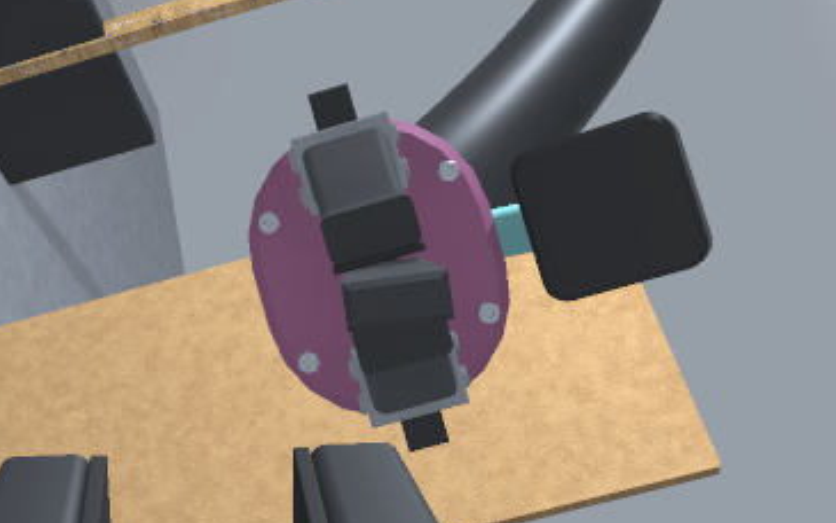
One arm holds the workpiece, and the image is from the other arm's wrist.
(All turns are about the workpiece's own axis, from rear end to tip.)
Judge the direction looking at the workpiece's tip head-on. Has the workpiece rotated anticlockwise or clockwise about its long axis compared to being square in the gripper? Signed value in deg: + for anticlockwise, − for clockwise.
-8
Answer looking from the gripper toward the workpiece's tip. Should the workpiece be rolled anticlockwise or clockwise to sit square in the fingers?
Clockwise
